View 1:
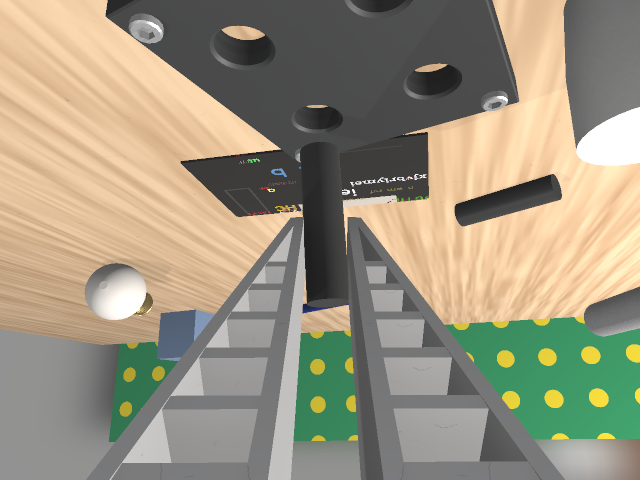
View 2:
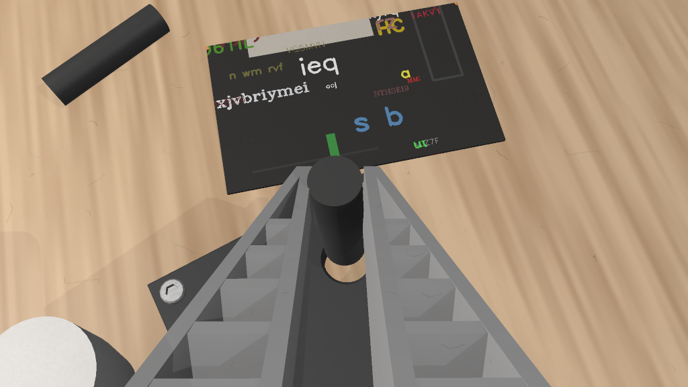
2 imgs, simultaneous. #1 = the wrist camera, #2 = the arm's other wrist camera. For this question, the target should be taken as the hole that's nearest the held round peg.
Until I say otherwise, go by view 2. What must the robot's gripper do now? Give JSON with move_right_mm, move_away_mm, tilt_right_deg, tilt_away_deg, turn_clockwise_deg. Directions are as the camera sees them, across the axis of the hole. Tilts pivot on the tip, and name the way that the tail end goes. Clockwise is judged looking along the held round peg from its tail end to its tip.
{"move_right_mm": 0.5, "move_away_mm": -0.6, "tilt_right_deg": 2, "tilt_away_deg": 0, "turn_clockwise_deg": 0}
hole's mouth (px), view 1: (317, 119)
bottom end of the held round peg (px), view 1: (319, 151)
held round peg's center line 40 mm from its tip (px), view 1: (328, 299)
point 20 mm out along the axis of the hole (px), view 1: (318, 187)
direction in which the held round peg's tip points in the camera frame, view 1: [-0.06, -0.95, 0.32]
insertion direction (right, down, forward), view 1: [-0.02, -0.95, 0.32]
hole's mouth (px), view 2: (346, 258)
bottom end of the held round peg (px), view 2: (344, 245)
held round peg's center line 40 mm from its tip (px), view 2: (334, 182)
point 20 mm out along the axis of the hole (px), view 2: (346, 234)
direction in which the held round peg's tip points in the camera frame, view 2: [0.05, 0.38, 0.92]
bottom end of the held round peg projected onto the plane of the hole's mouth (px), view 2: (345, 256)
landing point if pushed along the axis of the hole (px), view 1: (318, 121)
